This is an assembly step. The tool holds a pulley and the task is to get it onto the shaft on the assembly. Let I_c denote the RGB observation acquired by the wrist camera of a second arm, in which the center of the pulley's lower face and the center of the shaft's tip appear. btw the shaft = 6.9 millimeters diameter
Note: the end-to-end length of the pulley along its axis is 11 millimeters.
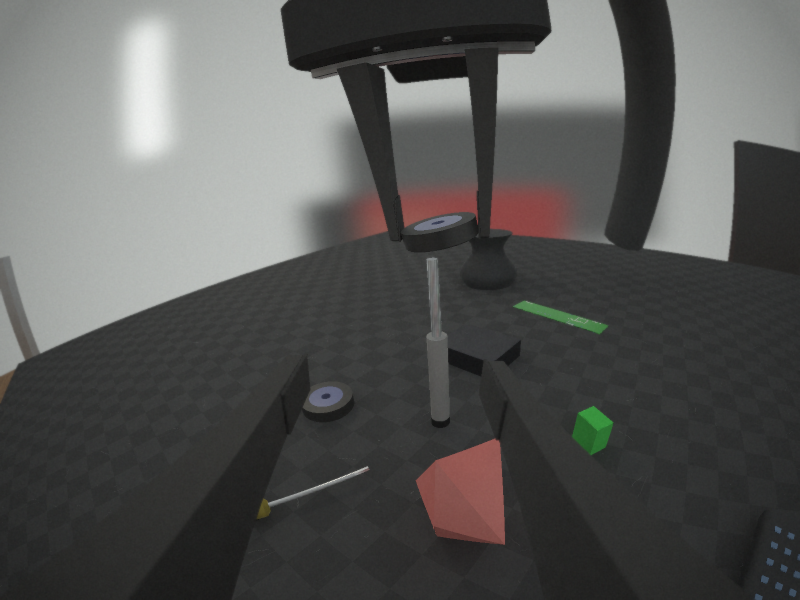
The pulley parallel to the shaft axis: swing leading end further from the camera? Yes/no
no
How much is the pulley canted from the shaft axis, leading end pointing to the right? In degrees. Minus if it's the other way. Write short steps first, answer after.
Leading end at (442, 239)
10 mm back along its center line: (438, 223)
If it were straight, that would be at (440, 223)
The difference has a component of 2.8 px to the left
At about 1.67 px/mm, that's 2.8 / 1.67 = 1.7 mm
Its back end leans asin(1.7 / 10) = 10° that way, so its leading end points to the right
=> +10
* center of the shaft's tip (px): (432, 259)
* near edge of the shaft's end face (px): (432, 260)
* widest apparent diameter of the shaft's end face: 11 px
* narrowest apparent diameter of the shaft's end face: 3 px
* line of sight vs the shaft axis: 76 degrees
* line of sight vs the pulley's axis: 76 degrees
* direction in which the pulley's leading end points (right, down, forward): [0.26, 0.89, 0.38]
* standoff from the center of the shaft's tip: 11.5 mm
